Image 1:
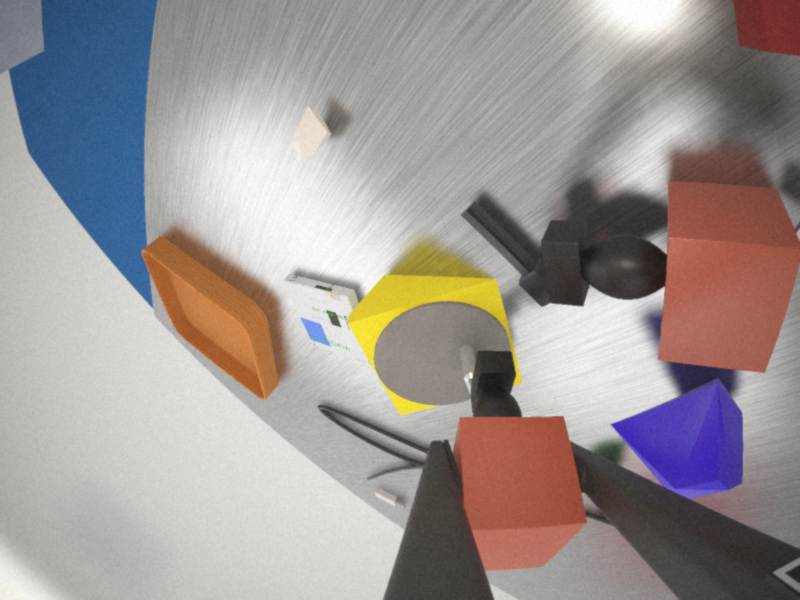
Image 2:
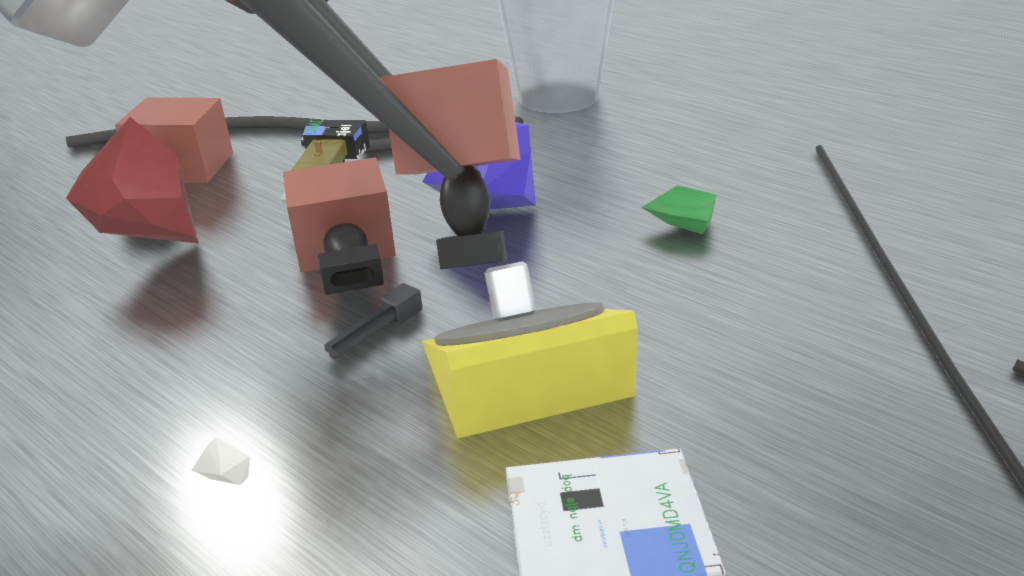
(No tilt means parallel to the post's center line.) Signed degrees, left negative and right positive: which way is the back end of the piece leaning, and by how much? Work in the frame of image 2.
+3°

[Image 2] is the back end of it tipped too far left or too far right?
right

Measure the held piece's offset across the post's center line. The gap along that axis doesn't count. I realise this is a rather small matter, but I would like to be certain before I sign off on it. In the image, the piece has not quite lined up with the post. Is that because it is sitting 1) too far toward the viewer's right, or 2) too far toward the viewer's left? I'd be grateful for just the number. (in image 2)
2

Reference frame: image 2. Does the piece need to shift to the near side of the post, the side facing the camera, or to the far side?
near

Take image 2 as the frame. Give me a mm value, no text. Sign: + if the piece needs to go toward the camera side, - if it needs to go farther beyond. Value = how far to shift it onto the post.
6

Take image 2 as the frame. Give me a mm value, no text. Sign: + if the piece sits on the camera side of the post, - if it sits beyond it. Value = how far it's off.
-6

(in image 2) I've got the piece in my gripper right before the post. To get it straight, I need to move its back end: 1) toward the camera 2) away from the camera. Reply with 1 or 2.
2

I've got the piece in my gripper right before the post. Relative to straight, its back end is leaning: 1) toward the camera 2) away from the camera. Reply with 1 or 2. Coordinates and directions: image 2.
1
